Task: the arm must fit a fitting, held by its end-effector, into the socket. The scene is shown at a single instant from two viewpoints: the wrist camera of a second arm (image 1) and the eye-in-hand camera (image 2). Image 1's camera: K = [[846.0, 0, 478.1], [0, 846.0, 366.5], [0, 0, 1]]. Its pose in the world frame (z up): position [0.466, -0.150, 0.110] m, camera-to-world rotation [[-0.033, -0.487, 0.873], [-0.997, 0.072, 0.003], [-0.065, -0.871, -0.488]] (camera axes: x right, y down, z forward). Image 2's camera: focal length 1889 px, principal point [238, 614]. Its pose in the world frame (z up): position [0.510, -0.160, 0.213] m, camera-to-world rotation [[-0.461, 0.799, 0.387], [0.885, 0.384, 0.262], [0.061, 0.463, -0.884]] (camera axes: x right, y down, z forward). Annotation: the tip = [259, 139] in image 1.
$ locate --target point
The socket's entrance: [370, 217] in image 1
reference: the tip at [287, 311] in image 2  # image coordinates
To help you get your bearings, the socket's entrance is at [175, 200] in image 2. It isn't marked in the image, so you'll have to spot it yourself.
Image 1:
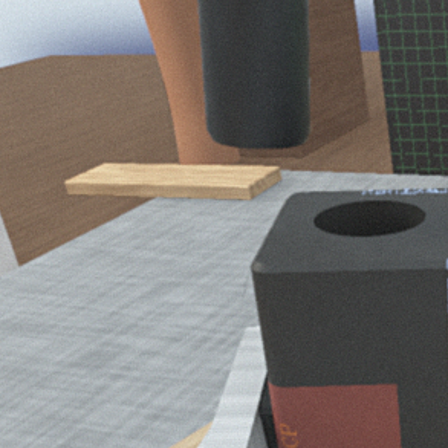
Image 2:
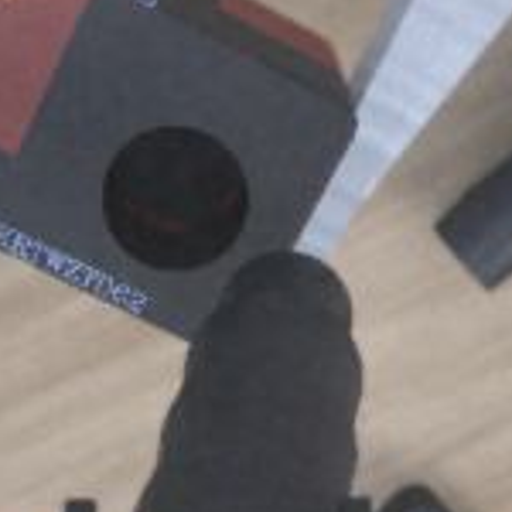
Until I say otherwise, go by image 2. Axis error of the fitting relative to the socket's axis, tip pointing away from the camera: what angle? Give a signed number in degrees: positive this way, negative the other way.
0

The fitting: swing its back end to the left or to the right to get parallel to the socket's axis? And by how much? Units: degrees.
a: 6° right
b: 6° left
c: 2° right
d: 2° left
a

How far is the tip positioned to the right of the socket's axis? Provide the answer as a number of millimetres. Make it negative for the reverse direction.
7.2

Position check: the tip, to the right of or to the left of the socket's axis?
right

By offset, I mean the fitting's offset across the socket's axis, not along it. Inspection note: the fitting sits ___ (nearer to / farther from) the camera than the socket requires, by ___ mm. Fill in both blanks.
Farther from, 6.1 mm

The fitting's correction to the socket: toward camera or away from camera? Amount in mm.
Toward camera, 6.1 mm.
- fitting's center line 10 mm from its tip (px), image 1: [254, 16]
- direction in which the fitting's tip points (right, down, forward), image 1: [-0.07, 0.90, 0.43]
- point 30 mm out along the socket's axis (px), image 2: [166, 339]
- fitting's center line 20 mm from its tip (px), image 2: [265, 419]
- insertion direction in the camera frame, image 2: [-0.01, -0.45, 0.89]
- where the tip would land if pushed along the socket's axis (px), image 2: [283, 282]
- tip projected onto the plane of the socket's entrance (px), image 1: [270, 213]
